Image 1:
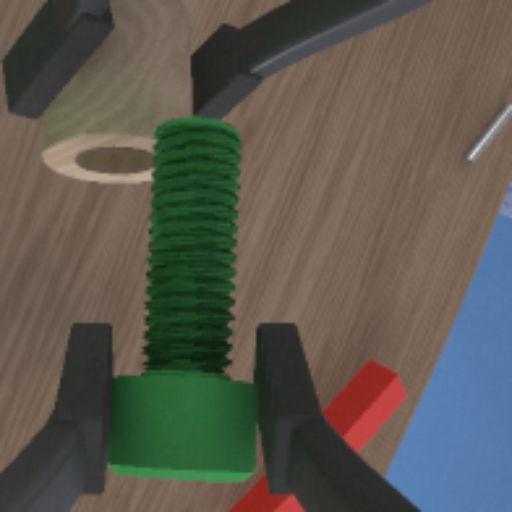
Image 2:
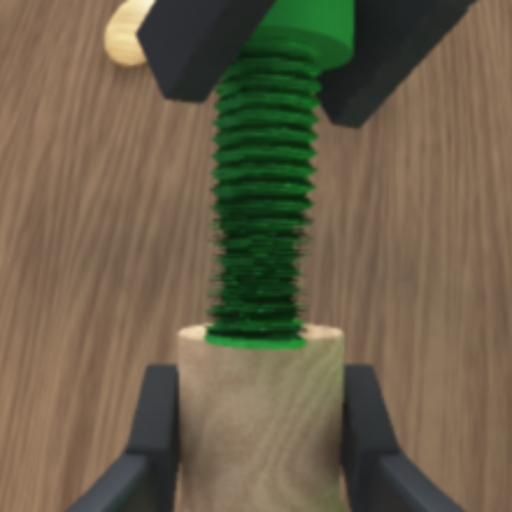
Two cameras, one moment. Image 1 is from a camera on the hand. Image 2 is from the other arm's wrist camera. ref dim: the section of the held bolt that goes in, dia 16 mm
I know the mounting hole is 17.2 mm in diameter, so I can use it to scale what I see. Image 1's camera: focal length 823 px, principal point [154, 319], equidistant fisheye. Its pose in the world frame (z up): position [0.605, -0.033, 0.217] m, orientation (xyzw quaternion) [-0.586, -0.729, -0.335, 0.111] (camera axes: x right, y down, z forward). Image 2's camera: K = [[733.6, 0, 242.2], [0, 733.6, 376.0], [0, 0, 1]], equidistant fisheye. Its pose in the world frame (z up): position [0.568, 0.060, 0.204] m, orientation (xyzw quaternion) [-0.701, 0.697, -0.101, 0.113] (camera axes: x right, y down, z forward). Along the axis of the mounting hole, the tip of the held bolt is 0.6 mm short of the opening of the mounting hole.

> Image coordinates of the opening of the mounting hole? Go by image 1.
[117, 161]
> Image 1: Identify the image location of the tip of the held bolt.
[198, 132]
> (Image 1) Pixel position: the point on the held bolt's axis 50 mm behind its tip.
[183, 416]
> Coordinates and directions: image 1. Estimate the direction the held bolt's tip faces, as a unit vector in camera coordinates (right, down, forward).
[0.06, -0.99, 0.15]
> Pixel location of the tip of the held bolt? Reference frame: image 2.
[254, 343]
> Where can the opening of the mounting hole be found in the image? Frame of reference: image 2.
[261, 330]
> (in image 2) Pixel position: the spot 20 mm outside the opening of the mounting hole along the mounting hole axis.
[261, 219]
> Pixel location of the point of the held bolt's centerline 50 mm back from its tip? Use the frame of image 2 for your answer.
[271, 16]
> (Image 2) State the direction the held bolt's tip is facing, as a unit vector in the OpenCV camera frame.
[-0.05, 0.99, 0.15]
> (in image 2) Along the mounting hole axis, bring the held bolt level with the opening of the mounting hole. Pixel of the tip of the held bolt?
[254, 347]
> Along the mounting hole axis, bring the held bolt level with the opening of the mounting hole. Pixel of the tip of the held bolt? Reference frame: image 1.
[198, 129]
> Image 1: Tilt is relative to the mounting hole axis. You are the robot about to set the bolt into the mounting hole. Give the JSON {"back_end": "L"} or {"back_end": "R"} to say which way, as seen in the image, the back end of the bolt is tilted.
{"back_end": "L"}
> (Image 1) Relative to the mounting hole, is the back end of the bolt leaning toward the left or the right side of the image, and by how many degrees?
Toward the left side, 3 degrees
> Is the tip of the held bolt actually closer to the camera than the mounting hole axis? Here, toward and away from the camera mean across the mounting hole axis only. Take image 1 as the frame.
Yes
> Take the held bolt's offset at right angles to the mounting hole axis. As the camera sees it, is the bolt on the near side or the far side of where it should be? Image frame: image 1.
the near side
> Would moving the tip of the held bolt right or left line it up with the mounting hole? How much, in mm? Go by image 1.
Left, 15.2 mm
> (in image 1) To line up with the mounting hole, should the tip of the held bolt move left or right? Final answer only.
Left
